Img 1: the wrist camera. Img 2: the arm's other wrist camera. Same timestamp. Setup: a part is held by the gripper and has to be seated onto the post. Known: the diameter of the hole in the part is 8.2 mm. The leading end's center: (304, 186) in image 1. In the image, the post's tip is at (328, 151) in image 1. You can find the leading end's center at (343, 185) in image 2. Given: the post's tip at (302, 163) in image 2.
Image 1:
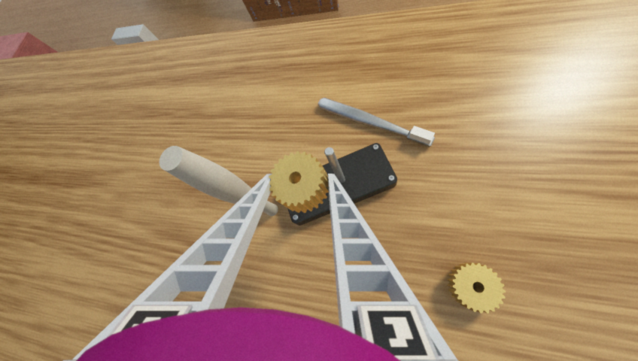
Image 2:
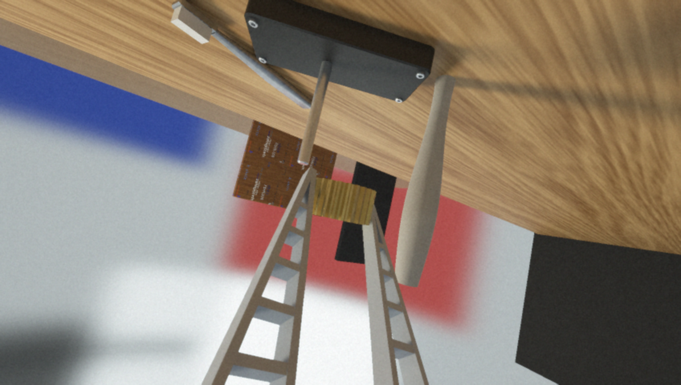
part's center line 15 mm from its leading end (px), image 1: (296, 179)
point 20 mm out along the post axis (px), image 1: (323, 138)
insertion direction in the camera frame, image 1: [0.23, 0.31, 0.92]
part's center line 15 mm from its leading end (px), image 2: (337, 212)
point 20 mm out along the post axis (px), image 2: (295, 194)
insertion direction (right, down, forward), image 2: [0.22, -0.97, 0.10]
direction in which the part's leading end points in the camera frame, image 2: [0.21, -0.98, 0.07]
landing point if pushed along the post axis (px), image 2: (347, 167)
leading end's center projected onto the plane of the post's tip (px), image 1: (308, 190)

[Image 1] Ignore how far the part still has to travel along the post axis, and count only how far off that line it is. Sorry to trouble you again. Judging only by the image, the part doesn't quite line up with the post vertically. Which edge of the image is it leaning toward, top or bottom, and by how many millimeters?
Bottom, 30.4 mm

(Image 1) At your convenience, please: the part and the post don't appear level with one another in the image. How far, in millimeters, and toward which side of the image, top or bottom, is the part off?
Toward the bottom, 30.4 mm

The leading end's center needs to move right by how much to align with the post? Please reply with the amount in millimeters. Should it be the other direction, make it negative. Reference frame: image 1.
15.7

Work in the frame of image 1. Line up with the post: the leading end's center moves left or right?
right

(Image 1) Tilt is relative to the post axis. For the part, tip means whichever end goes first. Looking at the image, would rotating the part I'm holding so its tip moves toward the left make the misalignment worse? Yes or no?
No

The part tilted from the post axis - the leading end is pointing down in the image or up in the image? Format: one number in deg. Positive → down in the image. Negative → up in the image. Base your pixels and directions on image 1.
1.6
